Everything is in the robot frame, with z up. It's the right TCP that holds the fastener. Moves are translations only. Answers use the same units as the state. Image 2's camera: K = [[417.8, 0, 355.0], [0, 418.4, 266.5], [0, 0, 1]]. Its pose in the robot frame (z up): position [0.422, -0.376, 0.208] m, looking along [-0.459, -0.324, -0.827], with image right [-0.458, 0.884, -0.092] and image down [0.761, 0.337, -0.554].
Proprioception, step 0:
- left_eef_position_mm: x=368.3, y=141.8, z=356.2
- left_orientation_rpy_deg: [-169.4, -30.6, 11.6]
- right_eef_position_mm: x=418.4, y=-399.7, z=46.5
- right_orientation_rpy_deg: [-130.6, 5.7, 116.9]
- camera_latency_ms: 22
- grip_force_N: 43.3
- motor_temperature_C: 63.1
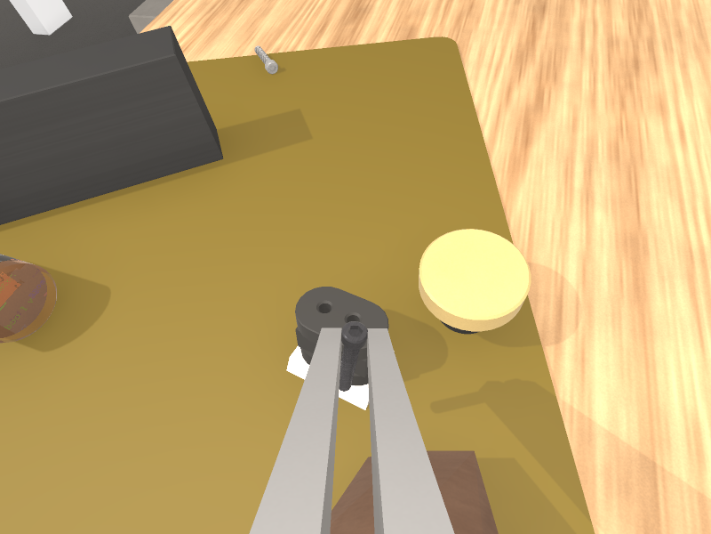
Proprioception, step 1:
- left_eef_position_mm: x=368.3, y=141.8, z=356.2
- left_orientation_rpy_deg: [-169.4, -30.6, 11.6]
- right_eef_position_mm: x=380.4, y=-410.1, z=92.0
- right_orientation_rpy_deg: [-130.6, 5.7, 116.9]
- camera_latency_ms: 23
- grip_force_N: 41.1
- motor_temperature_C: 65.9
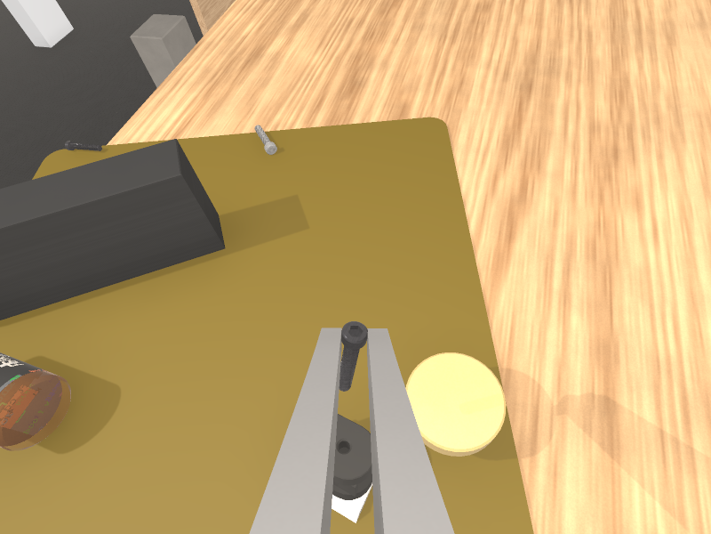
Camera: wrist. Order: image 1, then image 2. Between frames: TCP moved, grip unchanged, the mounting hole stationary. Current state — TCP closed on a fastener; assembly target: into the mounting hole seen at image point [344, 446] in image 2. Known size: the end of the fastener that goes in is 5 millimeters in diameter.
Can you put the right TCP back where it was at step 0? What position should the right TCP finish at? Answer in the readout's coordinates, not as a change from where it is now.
x=418.4, y=-399.7, z=46.5

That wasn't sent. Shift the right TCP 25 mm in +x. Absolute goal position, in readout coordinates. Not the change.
x=405.4, y=-410.1, z=92.0
